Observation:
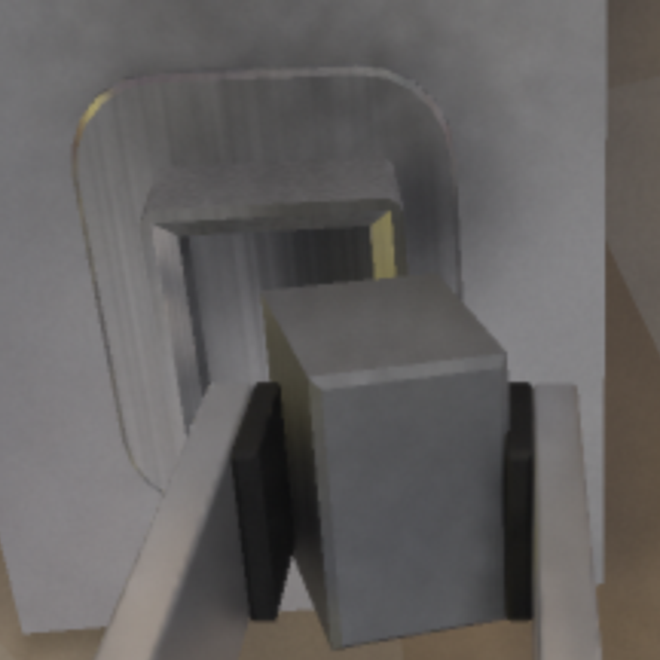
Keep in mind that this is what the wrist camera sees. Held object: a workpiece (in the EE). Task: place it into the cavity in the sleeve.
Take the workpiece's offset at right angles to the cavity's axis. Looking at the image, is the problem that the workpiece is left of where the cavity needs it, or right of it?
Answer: It's right of it.
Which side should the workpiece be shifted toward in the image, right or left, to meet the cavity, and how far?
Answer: Left, 6.3 mm
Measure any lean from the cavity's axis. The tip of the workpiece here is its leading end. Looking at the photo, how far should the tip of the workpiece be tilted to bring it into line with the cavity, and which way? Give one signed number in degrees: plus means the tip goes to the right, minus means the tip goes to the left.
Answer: 11°
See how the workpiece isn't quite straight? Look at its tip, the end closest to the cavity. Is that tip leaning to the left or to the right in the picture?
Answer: Left
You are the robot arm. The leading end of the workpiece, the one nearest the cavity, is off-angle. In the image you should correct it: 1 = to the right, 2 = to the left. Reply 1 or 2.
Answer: 1
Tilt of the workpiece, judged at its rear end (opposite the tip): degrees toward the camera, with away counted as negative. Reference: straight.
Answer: 2°
